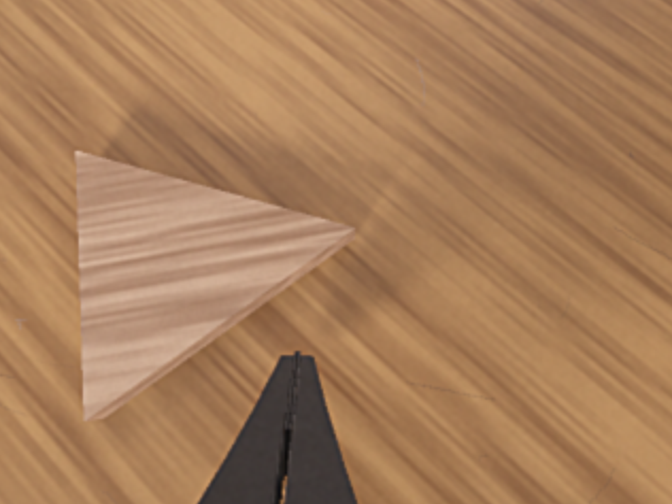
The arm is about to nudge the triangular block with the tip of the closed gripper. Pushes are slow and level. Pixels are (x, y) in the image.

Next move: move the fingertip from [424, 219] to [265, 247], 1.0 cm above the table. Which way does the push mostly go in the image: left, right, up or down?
left

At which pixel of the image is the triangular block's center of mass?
[179, 264]

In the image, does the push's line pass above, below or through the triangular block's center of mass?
Through it

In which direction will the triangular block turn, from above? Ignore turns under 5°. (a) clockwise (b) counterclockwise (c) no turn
c
